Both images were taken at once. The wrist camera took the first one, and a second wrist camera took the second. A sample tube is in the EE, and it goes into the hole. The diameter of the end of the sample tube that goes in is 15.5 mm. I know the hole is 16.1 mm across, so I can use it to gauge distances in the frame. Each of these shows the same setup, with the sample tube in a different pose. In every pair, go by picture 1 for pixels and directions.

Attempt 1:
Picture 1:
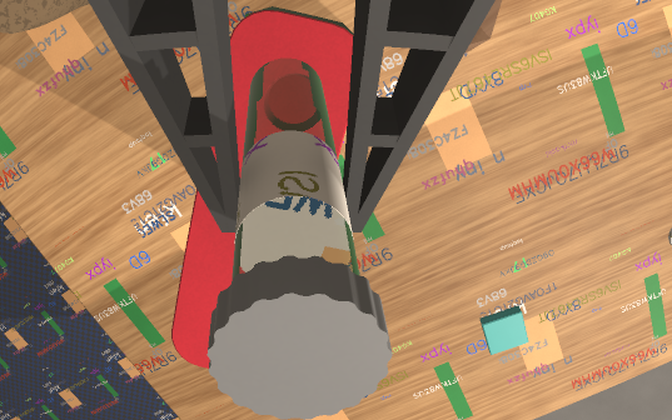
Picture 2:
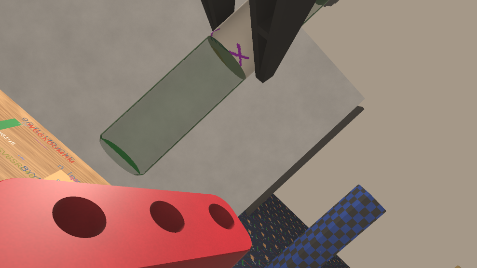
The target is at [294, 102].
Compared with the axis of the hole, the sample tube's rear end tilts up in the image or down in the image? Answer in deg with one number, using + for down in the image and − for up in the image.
+19

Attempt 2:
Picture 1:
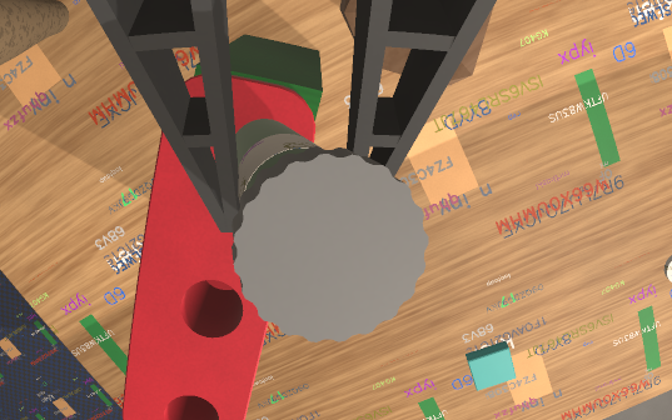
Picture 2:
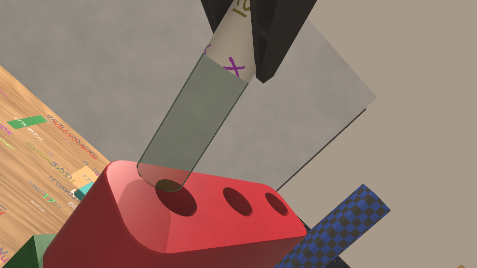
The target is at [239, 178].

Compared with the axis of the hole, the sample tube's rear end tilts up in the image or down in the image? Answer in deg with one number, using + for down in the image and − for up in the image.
0

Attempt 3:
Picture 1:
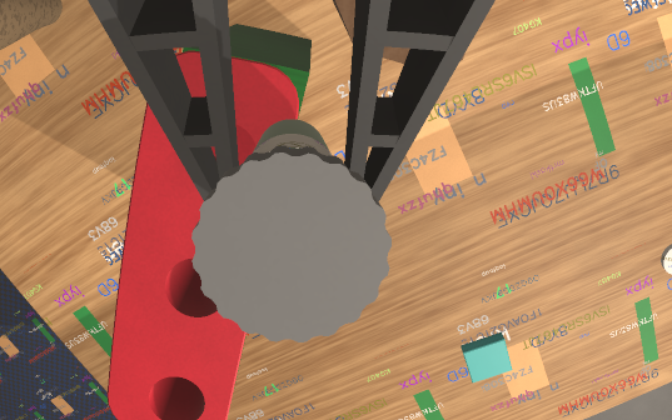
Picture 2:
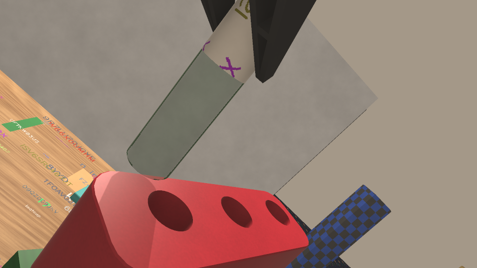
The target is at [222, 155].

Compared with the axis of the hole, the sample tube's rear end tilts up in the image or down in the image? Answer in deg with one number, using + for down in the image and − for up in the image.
0

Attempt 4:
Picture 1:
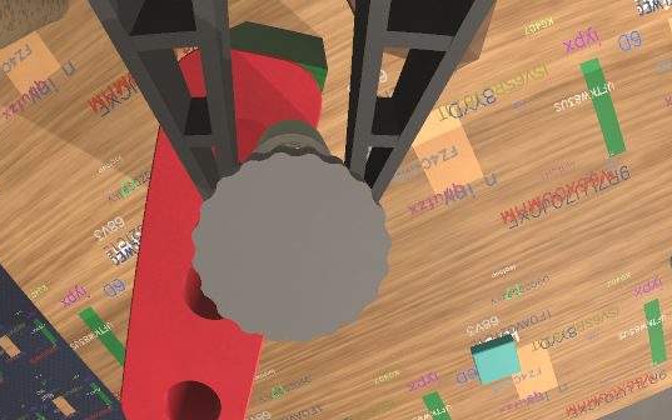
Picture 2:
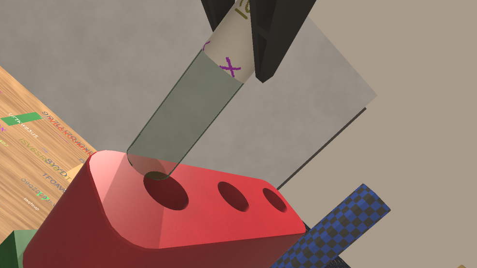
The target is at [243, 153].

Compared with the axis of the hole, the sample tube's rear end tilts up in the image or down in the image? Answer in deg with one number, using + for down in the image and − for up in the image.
0
